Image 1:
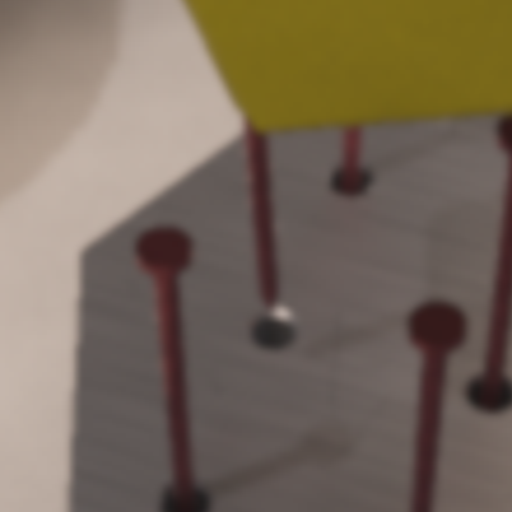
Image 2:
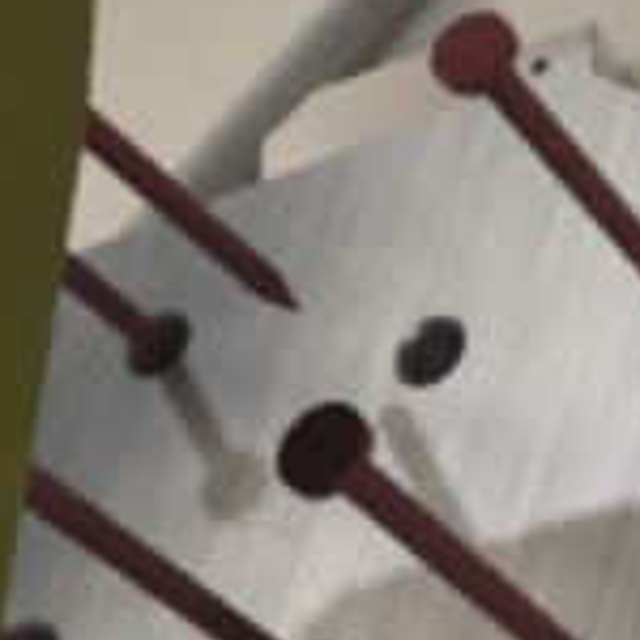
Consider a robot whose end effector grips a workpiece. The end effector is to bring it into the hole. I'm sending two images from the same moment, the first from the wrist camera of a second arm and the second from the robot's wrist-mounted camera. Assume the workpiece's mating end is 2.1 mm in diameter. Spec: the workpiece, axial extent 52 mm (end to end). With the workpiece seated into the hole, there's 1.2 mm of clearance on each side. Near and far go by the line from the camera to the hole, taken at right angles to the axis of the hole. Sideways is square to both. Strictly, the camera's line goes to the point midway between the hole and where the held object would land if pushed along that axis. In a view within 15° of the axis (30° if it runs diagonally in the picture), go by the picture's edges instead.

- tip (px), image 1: x=270, y=311
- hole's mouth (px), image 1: x=273, y=329
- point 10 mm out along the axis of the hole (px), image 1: x=272, y=260
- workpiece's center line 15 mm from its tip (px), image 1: x=262, y=203
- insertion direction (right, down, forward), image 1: [0.01, 0.59, 0.81]
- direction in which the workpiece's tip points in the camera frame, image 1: [0.05, 0.54, 0.84]
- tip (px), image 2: x=298, y=311
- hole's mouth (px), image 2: x=430, y=351
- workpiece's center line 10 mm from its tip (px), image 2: x=203, y=227
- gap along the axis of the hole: 8 mm
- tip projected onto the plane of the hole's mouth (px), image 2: x=364, y=371
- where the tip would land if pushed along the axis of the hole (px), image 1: x=272, y=367

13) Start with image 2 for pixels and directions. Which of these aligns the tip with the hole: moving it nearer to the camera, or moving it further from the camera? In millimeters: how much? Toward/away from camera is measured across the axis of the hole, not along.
nearer, 3 mm

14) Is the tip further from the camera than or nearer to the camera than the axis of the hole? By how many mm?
further, 3 mm

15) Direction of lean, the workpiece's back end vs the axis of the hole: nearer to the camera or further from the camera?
further

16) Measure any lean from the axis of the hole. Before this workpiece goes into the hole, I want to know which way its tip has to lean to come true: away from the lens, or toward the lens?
Away from the lens

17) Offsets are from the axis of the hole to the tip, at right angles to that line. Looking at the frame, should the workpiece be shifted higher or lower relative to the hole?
Higher
